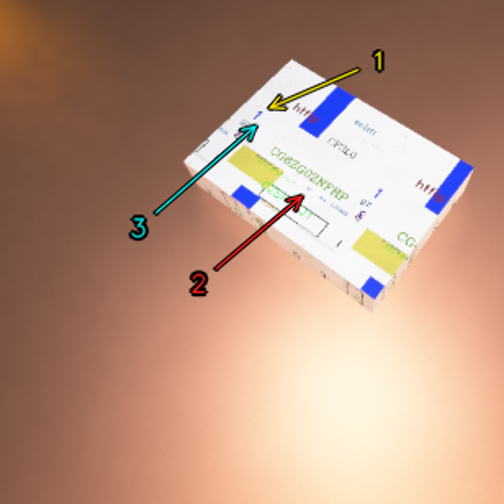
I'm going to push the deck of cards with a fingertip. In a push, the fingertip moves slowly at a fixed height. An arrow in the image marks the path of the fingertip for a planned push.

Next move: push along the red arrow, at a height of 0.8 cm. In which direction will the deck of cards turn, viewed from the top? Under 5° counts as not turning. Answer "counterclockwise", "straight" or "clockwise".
straight
